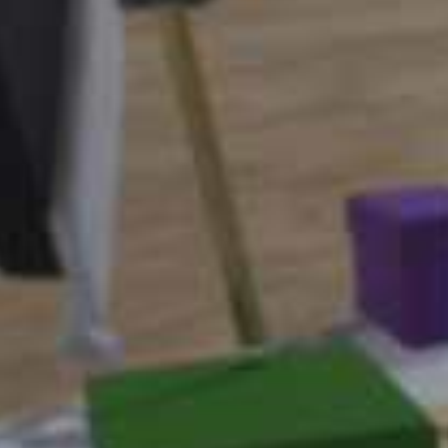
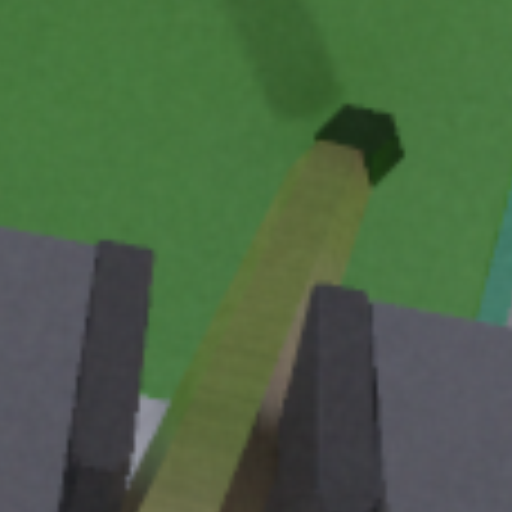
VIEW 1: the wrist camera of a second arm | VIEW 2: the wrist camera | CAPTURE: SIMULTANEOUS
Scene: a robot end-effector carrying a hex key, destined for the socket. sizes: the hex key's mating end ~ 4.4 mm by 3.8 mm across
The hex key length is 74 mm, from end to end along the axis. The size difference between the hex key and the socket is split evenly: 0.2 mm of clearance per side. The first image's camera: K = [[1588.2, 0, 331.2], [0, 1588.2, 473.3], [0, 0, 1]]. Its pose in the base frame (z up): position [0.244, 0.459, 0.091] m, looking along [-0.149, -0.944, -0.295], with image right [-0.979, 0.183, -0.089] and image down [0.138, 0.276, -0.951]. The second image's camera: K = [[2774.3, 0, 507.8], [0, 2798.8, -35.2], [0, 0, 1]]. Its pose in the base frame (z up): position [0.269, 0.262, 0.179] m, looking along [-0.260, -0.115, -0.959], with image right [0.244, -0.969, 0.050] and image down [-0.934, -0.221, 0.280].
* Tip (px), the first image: [254, 345]
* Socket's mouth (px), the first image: [248, 366]
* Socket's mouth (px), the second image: [359, 146]
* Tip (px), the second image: [330, 179]
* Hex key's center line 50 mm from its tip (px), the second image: [208, 468]
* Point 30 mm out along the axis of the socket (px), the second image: [358, 395]
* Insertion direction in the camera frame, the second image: [-0.05, -0.28, 0.96]
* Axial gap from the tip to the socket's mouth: 3.2 mm
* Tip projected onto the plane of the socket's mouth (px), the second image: [331, 157]
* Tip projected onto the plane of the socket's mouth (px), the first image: [256, 368]
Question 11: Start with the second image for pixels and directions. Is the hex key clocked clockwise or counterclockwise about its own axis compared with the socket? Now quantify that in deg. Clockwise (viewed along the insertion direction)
0 degrees
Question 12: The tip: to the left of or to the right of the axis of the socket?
Left
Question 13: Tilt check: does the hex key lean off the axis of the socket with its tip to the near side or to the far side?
Far side
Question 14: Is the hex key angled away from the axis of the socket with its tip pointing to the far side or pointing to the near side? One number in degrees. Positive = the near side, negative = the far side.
-10
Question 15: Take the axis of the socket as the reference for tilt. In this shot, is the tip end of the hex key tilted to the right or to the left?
It's tilted to the right.
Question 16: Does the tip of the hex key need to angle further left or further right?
Further left
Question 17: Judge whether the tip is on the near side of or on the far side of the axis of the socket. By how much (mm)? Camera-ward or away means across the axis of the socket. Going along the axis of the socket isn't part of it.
Far side, 0.6 mm
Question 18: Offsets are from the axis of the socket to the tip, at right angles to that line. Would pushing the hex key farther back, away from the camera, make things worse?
Yes
